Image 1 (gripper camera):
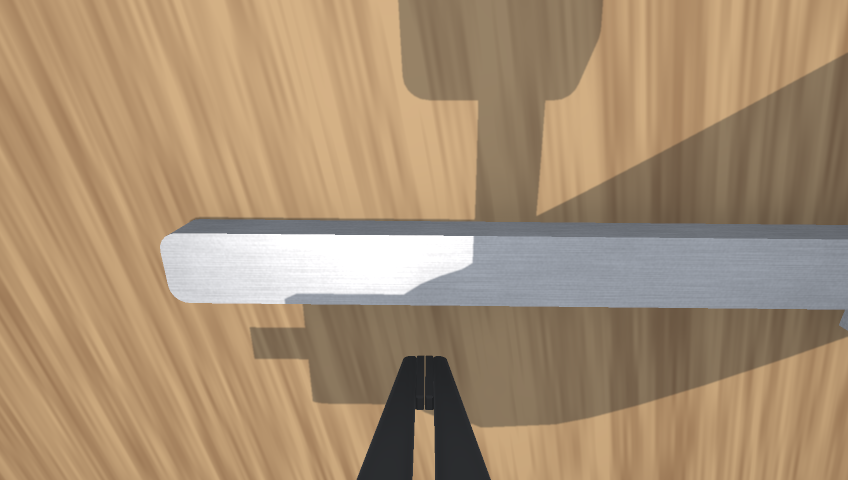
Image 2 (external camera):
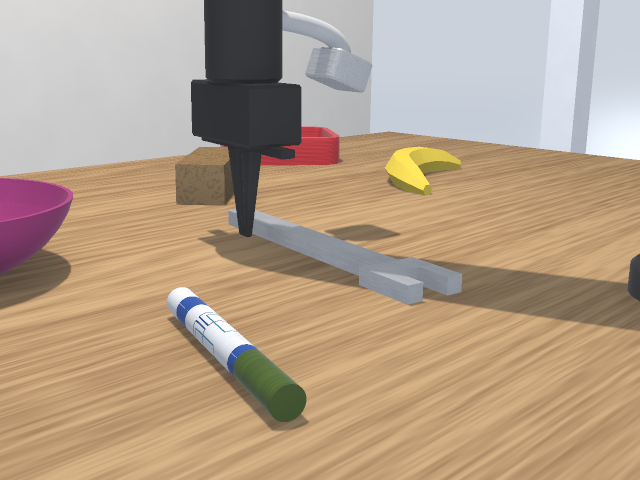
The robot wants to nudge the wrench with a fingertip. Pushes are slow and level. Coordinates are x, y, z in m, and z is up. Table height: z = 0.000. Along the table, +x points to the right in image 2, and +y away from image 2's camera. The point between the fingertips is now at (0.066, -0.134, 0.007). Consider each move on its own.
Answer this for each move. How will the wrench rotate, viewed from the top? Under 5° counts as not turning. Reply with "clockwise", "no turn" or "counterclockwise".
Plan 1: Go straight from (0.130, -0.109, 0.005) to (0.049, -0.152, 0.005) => counterclockwise
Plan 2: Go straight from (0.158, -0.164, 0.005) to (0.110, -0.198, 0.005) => clockwise
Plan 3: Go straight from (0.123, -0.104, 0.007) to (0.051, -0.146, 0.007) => counterclockwise
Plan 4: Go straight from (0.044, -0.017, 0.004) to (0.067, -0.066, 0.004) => no turn
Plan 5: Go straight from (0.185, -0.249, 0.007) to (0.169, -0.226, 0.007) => no turn
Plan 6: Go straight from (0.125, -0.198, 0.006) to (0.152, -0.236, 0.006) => no turn
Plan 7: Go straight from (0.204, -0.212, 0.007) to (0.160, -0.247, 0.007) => clockwise
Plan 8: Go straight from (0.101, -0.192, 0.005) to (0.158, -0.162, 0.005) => counterclockwise
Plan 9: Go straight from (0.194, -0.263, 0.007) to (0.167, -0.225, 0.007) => no turn
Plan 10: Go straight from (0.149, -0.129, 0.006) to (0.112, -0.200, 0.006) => no turn
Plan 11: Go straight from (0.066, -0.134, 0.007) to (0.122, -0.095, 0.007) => clockwise
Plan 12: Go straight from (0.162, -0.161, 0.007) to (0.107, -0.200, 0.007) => clockwise
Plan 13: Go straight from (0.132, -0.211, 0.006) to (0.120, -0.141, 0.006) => no turn
